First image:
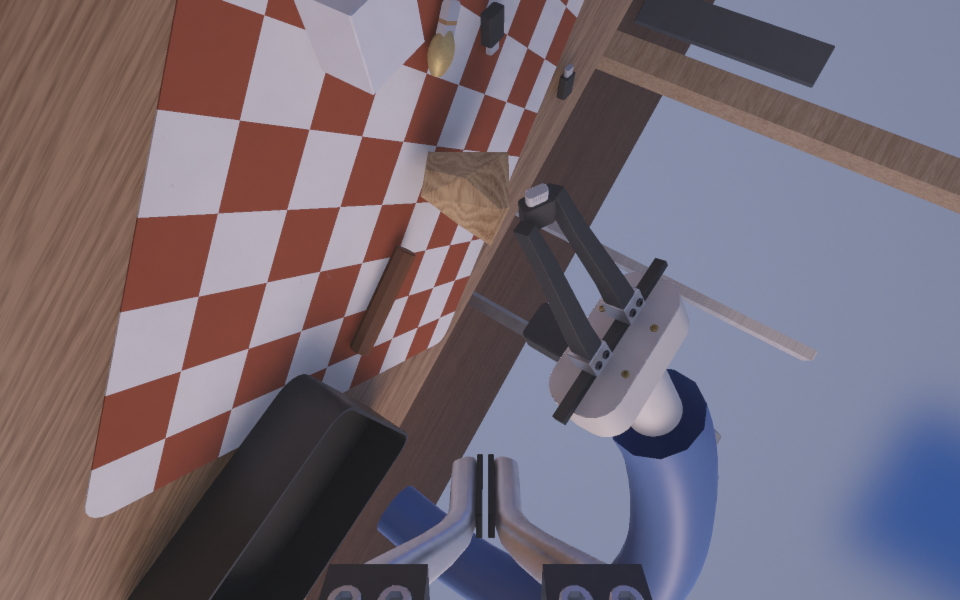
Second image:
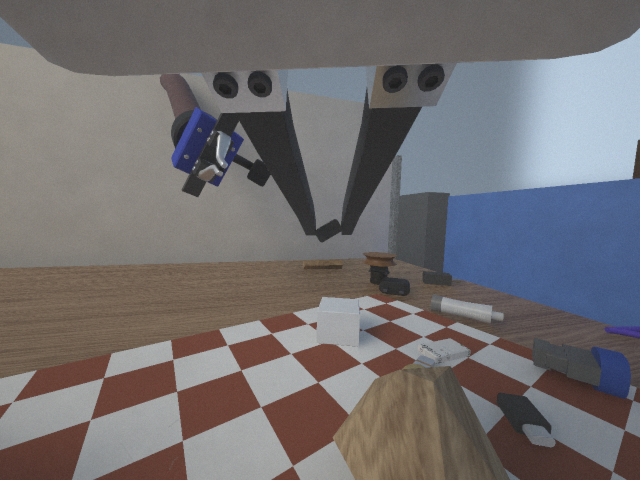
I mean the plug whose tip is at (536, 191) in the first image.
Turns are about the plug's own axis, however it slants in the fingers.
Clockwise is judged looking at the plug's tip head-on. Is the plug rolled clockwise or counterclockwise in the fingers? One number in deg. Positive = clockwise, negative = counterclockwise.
30.0
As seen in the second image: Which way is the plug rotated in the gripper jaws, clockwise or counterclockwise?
Counterclockwise
